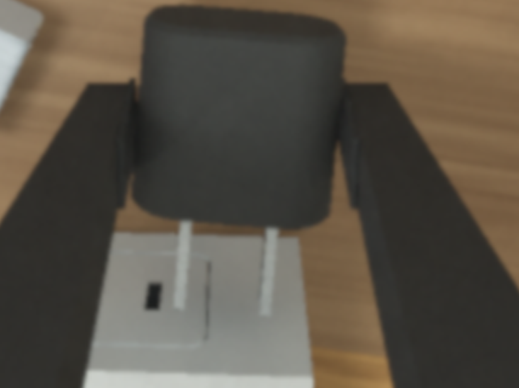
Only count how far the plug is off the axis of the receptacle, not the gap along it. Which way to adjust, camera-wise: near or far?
Far.
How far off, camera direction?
5 mm too close to the camera.
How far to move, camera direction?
5 mm away from the camera.
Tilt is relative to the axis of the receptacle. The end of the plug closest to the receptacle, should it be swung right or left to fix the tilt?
It should be swung right.
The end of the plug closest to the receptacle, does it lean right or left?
It leans left.
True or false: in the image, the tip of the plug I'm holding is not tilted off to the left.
False
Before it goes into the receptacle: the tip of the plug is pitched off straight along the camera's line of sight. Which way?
Toward the lens
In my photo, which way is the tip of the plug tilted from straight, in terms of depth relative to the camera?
Toward the camera
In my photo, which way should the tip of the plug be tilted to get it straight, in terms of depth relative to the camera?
Away from the camera
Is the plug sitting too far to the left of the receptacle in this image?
No
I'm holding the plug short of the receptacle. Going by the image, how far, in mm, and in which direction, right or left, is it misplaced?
17 mm, right
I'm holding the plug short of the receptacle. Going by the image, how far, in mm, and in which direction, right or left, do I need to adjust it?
17 mm, left
